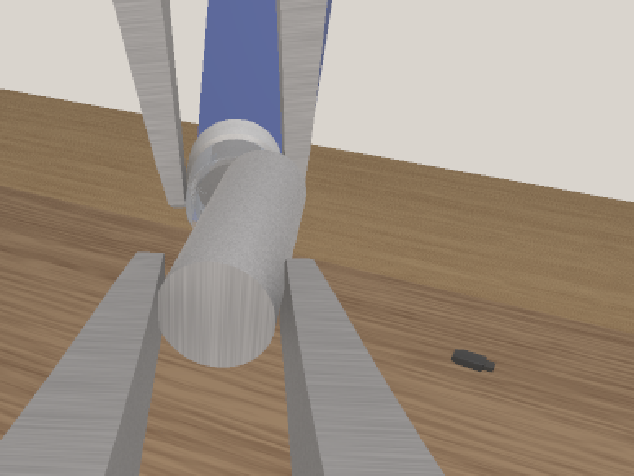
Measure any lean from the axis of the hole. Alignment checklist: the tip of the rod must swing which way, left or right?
left
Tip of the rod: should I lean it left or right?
Left.
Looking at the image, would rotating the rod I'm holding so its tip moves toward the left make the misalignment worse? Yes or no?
No
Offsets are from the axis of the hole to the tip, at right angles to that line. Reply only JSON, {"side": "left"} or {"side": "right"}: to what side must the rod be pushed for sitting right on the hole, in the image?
{"side": "left"}
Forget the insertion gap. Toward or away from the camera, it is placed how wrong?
Too much toward the camera
